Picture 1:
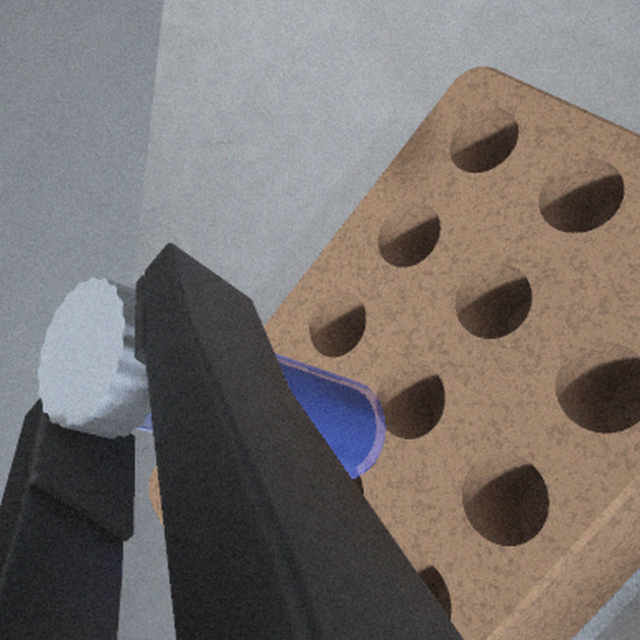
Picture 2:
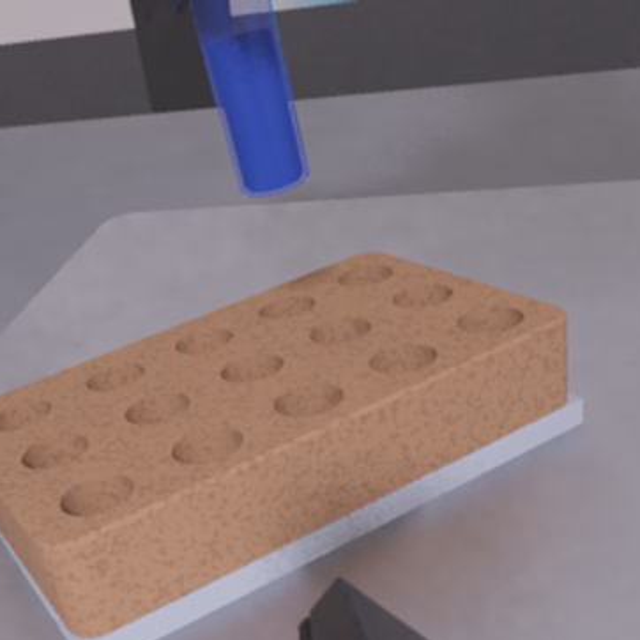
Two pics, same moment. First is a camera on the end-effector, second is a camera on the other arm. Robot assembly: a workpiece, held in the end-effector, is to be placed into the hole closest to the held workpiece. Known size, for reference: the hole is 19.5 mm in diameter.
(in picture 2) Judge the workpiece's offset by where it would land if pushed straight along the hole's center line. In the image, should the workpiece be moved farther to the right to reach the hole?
No
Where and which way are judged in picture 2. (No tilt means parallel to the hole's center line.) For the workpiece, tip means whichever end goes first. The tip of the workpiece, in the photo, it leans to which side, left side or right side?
right
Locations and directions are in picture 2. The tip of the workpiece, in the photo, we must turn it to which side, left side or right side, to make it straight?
left
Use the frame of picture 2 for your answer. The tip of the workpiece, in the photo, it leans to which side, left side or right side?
right
